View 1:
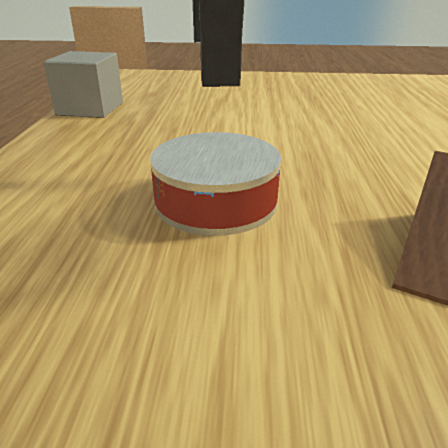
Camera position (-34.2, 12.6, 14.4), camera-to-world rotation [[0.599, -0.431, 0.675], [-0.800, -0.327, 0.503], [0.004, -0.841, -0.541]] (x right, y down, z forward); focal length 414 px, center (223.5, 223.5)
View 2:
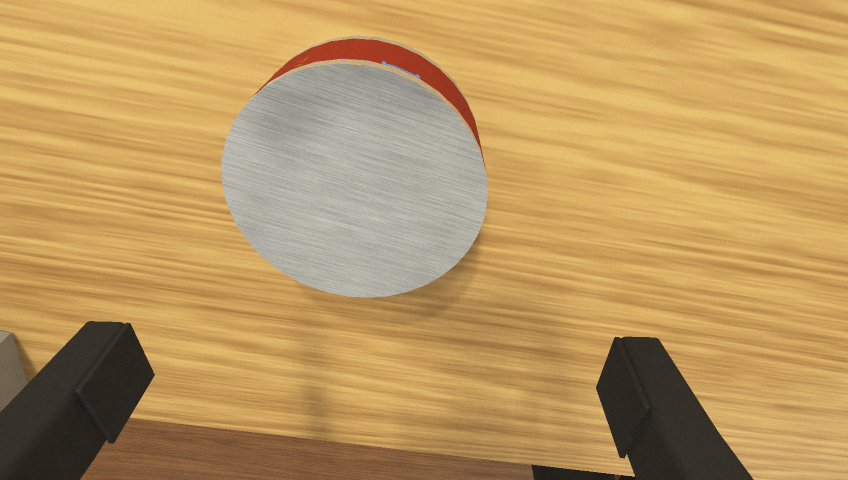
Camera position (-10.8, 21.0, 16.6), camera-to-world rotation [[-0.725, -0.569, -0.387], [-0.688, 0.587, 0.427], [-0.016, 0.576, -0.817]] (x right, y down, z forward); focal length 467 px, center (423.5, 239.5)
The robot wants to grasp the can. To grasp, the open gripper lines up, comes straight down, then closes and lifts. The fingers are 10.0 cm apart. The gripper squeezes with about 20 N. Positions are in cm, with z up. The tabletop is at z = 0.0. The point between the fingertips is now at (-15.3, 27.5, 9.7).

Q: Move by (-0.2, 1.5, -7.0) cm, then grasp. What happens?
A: It's held firmly, and lifts cleanly.

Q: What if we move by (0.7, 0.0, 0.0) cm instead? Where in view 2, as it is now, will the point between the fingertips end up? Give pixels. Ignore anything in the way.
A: (348, 342)

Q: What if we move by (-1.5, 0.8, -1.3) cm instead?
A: (404, 358)
